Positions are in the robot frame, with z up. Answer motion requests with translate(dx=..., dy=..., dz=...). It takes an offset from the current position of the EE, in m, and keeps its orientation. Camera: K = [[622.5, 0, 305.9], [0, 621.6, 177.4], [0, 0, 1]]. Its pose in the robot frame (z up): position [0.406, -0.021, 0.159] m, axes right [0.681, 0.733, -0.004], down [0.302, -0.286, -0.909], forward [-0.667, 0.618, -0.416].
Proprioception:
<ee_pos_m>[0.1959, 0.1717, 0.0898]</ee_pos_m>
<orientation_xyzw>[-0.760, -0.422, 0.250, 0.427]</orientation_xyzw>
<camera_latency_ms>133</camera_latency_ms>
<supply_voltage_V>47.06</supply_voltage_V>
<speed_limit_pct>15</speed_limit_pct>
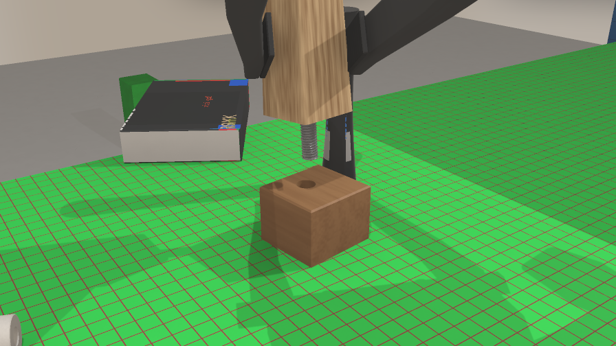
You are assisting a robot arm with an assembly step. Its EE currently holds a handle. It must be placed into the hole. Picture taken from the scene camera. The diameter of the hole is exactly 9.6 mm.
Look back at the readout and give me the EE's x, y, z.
[0.1959, 0.1717, 0.0898]
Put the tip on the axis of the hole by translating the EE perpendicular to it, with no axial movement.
translate(dx=0.0010, dy=-0.0038, dz=0.0000)
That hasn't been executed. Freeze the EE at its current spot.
translate(dx=0.0000, dy=0.0000, dz=0.0000)
